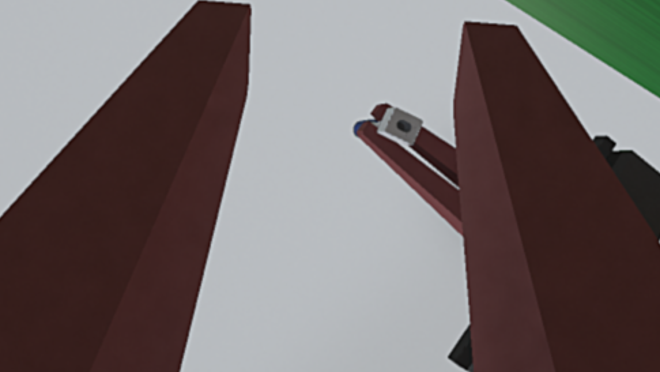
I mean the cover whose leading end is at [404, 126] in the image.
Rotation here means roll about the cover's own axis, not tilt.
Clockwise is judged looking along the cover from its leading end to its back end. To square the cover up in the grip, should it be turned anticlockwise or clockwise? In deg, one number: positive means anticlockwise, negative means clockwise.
-12

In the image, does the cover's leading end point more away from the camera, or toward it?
toward

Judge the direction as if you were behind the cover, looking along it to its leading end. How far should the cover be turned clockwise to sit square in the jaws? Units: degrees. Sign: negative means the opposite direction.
-12

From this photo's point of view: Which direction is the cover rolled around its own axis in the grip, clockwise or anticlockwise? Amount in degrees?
anticlockwise, 12°
